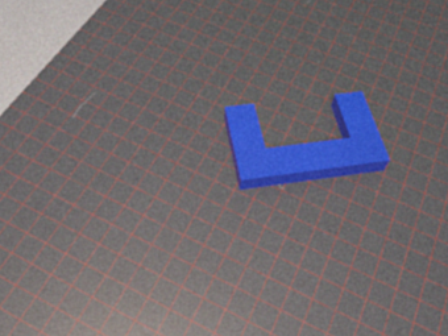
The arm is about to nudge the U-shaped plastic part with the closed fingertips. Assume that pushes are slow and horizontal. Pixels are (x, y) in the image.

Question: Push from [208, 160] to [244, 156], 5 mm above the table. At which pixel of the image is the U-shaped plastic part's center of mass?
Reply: [306, 146]

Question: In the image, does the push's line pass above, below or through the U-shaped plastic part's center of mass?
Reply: Through it

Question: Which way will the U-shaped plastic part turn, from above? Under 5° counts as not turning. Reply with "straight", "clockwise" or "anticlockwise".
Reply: straight
